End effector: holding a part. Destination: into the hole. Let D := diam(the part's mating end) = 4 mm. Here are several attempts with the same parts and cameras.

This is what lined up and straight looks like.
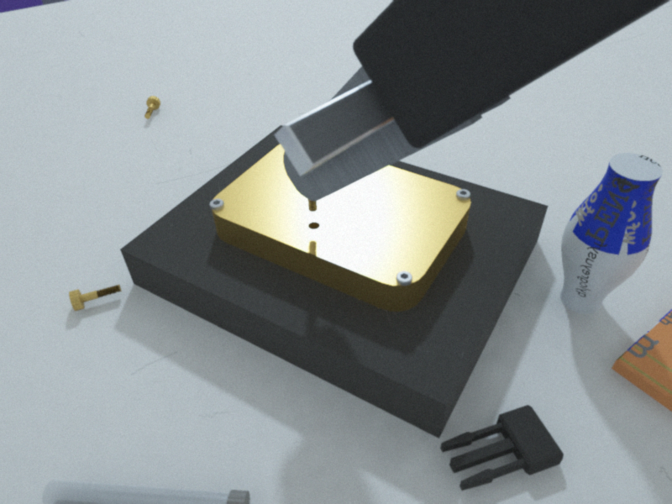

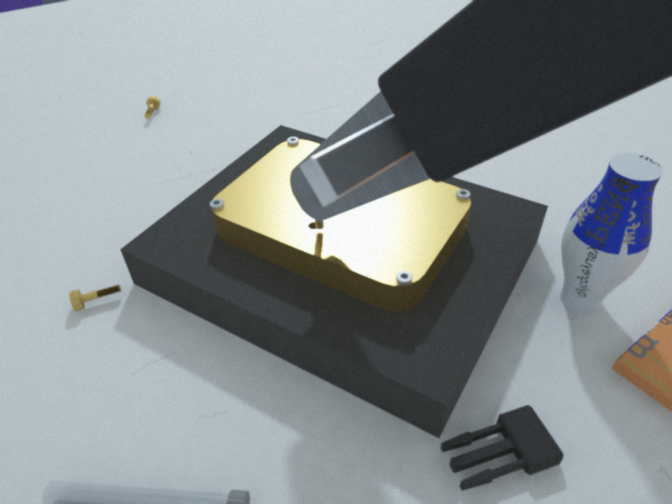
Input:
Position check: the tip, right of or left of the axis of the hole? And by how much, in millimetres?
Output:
2.5 mm right
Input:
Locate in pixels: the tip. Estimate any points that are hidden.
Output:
(319, 227)
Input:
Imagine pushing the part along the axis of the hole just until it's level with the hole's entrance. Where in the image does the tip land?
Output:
(320, 230)

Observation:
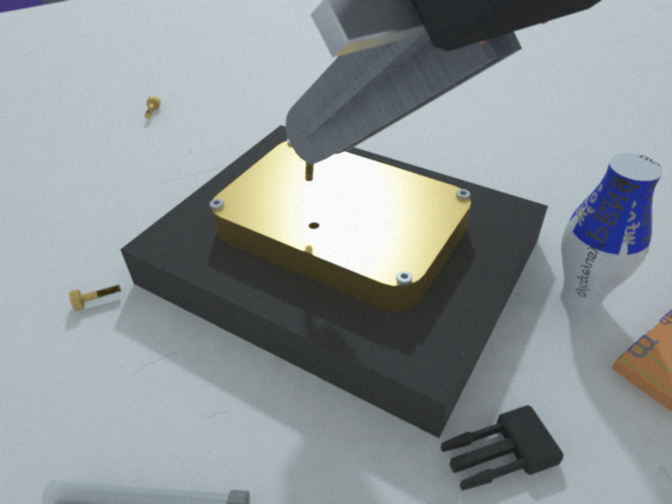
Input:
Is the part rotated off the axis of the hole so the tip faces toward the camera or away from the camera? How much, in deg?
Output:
5° toward
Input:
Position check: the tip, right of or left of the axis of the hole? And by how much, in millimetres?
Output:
0.9 mm left
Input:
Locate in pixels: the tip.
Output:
(308, 179)
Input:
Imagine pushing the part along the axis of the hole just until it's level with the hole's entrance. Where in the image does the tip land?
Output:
(311, 213)

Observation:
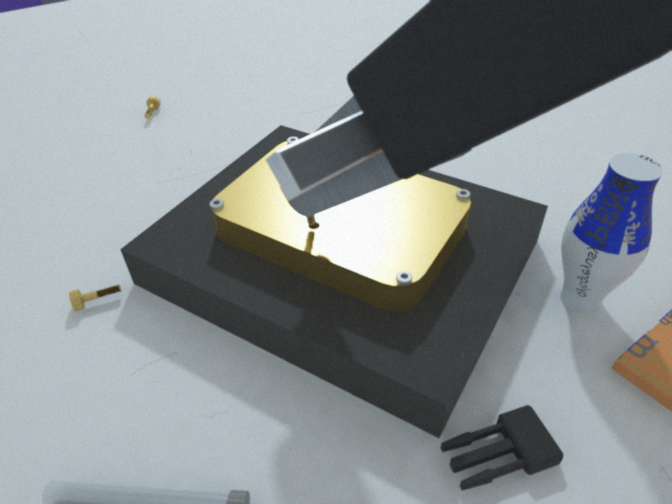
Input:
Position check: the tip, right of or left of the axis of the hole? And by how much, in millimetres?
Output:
0.9 mm left
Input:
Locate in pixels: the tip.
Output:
(311, 222)
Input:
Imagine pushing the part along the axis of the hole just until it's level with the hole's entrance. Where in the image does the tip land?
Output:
(312, 227)

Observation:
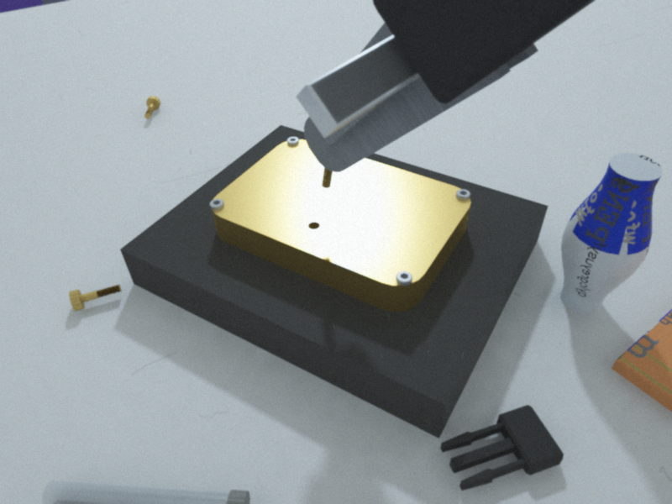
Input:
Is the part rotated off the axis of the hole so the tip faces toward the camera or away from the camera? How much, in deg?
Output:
4° toward
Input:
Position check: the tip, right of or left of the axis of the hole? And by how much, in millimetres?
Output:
6.0 mm right
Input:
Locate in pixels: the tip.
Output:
(325, 186)
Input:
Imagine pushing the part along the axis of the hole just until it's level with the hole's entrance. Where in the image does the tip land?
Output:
(327, 221)

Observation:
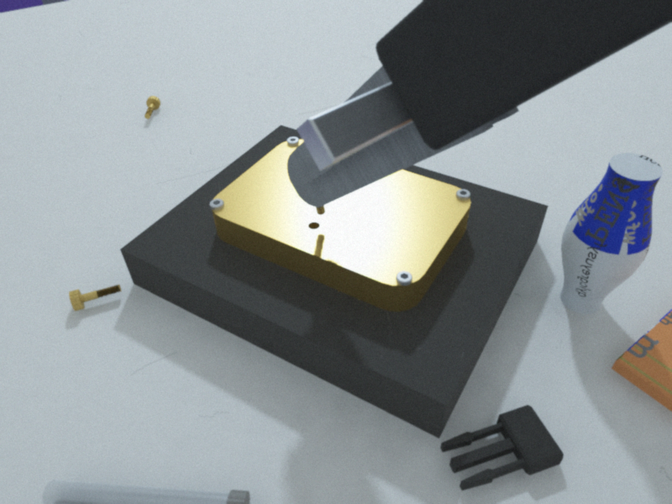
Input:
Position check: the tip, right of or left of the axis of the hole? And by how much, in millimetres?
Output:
3.5 mm right
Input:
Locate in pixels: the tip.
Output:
(321, 212)
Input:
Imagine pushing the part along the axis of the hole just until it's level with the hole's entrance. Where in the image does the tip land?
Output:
(321, 223)

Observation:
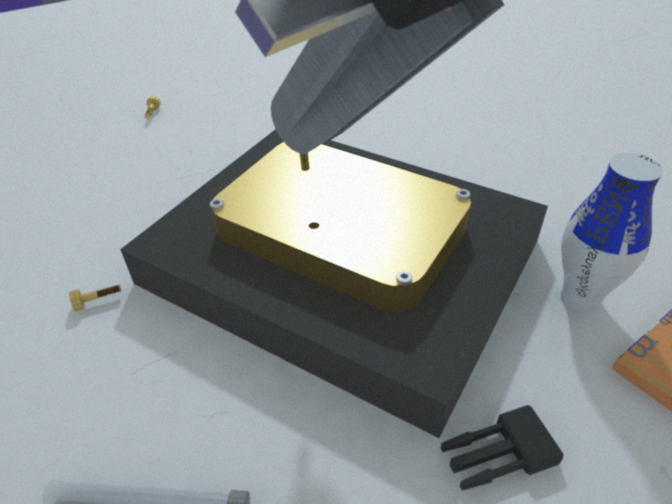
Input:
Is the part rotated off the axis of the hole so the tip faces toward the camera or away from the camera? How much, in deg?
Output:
2° toward
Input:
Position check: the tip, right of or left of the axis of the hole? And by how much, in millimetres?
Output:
1.9 mm left
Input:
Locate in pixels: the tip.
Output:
(305, 169)
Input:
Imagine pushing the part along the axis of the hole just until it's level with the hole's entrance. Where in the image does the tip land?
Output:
(309, 222)

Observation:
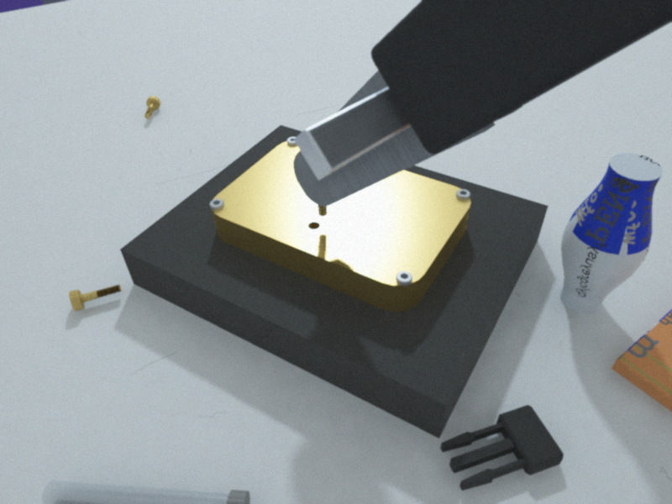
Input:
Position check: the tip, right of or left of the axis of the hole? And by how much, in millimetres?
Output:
4.1 mm right
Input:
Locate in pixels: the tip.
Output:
(322, 213)
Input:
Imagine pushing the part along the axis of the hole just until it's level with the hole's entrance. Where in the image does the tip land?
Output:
(323, 224)
